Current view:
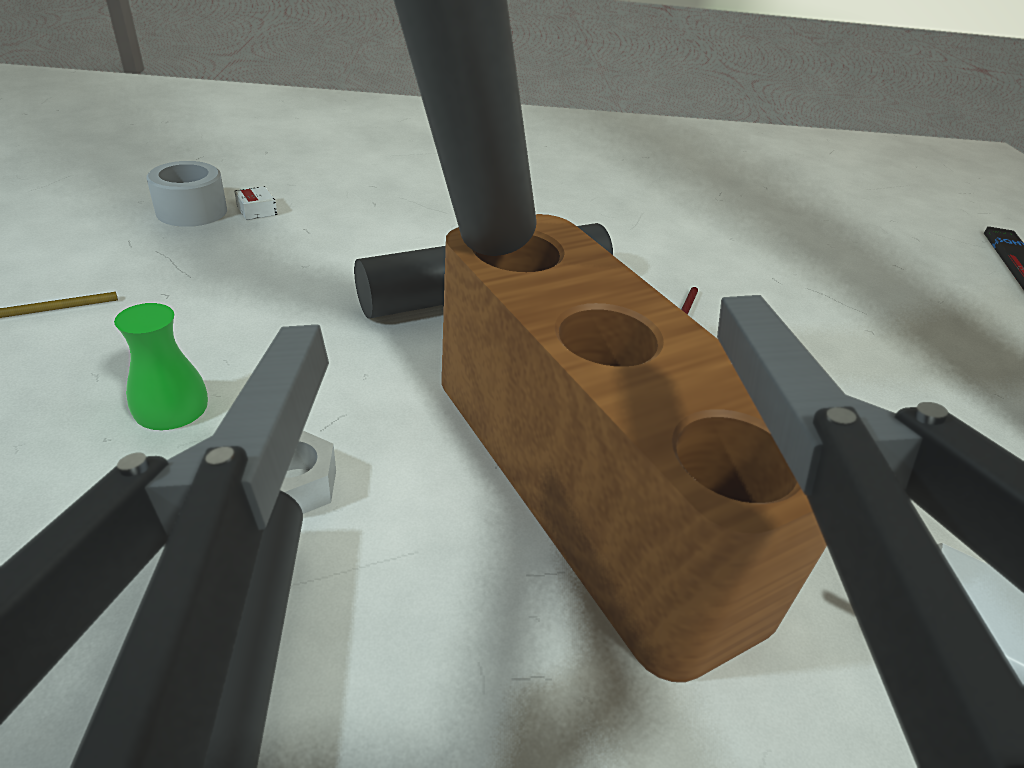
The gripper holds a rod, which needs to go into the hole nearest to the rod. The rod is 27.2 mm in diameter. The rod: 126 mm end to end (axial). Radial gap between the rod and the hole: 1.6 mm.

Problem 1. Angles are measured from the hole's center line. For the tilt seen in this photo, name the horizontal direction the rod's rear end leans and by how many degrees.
Left, 11°

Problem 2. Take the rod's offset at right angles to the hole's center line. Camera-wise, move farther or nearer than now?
Nearer

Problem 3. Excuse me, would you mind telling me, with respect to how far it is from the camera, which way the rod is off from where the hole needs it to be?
Too far from the camera

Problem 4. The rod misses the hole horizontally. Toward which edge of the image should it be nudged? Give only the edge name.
right

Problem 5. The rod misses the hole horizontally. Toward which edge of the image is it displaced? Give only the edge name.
left

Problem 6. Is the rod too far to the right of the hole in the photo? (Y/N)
N

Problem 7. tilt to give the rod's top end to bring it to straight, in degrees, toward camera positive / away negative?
-25°

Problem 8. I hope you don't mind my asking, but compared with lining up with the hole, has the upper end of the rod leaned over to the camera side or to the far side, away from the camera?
Camera side

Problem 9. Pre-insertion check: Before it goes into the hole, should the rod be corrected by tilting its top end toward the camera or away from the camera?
Its top end should be tilted 25° away from the camera.
